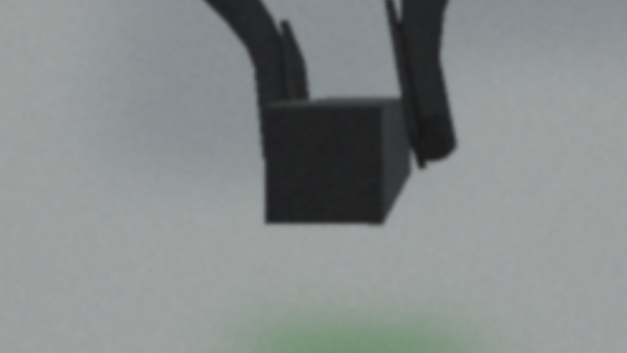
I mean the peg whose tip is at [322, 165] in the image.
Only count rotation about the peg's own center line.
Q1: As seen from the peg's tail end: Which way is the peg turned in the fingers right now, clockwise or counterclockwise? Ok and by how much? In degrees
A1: 12 degrees counterclockwise
